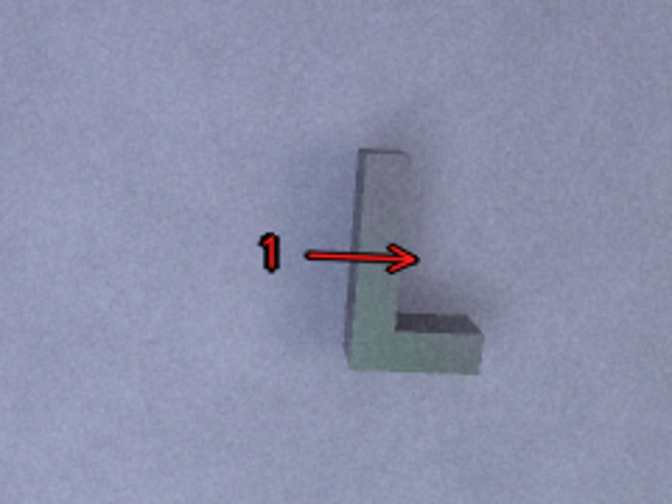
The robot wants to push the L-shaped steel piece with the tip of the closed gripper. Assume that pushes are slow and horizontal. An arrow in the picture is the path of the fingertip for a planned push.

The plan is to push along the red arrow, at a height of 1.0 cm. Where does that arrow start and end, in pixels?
From [309, 255] to [413, 259]

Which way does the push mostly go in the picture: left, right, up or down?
right

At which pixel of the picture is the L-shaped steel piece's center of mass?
[391, 285]

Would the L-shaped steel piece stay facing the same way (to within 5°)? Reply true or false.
false
